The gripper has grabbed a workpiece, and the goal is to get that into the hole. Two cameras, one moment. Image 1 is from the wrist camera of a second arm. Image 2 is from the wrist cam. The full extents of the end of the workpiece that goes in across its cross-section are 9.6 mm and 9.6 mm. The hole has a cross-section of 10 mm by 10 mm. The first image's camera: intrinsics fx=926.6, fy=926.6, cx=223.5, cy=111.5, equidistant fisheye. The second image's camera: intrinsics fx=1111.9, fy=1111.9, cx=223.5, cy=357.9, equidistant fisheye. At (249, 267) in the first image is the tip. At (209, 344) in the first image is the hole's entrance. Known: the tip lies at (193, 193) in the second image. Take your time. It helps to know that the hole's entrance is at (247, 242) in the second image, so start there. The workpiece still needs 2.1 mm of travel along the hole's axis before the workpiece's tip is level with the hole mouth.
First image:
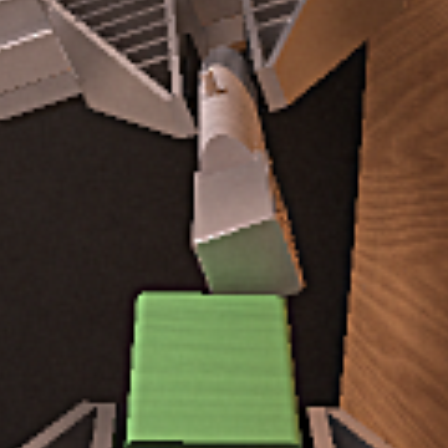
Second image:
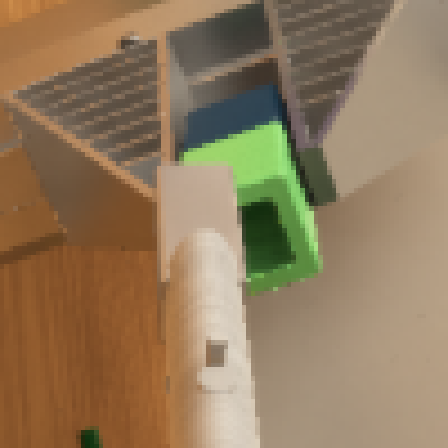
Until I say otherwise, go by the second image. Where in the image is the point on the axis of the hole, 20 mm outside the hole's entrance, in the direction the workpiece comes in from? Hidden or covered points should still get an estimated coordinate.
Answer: (248, 314)
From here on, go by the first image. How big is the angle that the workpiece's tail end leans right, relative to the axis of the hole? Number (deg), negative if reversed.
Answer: -1
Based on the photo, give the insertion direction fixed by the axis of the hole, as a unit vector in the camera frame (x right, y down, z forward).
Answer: [0.02, 0.50, -0.86]
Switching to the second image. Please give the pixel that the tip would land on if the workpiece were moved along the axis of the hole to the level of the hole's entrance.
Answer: (194, 187)
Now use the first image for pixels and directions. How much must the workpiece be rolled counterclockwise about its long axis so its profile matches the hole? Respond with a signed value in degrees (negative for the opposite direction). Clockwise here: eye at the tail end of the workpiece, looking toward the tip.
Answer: 22
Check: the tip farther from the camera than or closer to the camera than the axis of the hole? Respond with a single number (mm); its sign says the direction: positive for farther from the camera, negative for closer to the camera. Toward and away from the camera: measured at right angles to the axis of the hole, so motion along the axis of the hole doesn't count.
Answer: -9.2
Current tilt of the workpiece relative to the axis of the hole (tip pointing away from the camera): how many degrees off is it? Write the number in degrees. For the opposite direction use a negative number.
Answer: -15
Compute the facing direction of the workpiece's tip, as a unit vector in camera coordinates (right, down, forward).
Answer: [0.02, 0.26, -0.97]
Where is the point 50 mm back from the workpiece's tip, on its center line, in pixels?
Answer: (233, 133)
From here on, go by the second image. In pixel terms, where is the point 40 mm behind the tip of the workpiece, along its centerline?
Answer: (212, 432)
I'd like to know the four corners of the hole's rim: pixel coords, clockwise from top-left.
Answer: (198, 220), (271, 196), (296, 262), (224, 285)
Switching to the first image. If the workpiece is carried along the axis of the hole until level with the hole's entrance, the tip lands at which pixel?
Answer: (249, 280)
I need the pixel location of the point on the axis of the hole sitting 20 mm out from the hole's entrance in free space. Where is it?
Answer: (208, 234)
